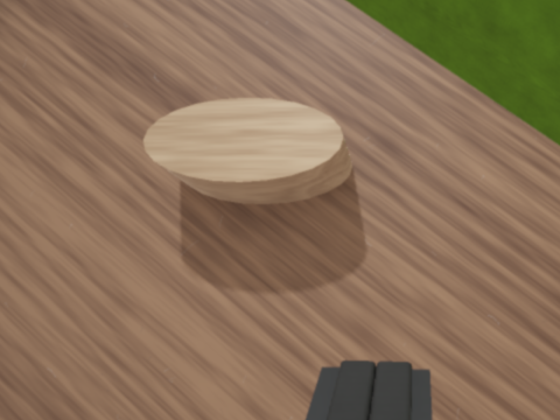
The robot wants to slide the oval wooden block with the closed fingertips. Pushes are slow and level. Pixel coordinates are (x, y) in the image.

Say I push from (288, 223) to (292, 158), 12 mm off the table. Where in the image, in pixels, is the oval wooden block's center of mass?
(255, 153)

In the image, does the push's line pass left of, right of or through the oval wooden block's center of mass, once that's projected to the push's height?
Right of it

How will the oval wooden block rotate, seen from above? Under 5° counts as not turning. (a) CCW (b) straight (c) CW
a
